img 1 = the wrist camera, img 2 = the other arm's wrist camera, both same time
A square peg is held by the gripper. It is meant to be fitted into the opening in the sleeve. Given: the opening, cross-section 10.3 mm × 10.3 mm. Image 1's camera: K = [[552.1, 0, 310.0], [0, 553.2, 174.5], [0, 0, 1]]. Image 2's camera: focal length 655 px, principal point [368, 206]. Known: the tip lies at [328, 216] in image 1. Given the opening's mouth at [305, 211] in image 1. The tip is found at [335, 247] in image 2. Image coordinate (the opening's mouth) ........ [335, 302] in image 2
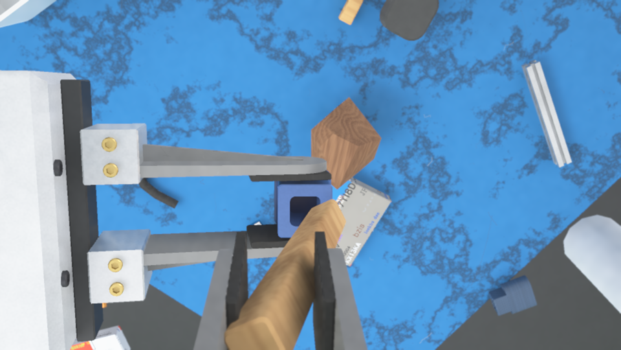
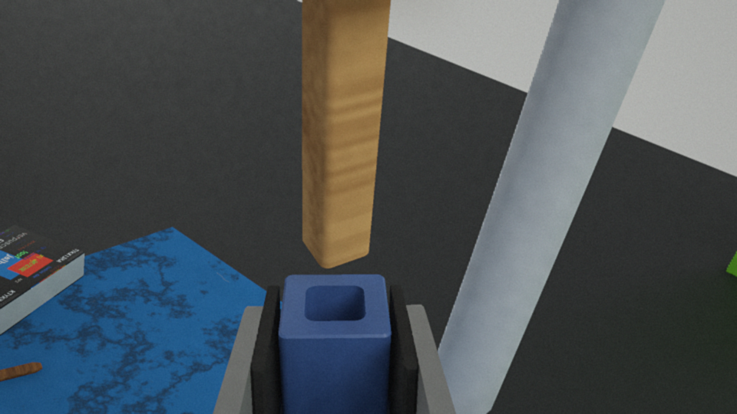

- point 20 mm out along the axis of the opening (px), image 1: [308, 226]
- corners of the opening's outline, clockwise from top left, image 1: [289, 196], [320, 196], [320, 226], [289, 226]
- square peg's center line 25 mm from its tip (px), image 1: [315, 239]
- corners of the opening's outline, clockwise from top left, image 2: [306, 285], [363, 285], [366, 320], [303, 321]
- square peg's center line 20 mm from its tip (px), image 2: [339, 155]
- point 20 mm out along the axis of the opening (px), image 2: [335, 198]
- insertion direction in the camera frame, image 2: [-0.02, 0.89, 0.46]
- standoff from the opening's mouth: 7 mm
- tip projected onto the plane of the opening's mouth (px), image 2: [335, 279]
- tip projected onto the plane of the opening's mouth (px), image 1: [326, 211]
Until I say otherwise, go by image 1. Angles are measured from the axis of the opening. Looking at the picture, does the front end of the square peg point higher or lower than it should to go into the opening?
higher
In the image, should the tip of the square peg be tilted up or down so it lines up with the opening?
down
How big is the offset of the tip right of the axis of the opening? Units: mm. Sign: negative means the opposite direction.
7
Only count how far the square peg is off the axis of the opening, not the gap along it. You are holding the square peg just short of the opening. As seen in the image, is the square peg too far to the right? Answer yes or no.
Yes
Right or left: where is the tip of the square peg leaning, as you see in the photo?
right
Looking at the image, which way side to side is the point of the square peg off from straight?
Right
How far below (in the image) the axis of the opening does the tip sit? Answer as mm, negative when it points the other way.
0
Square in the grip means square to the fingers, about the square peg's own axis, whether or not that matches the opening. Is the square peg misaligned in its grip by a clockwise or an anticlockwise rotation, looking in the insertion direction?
Anticlockwise
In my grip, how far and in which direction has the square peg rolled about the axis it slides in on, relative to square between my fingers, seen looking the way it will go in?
28° counterclockwise
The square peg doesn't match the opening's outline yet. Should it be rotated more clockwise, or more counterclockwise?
It should be rotated more clockwise.
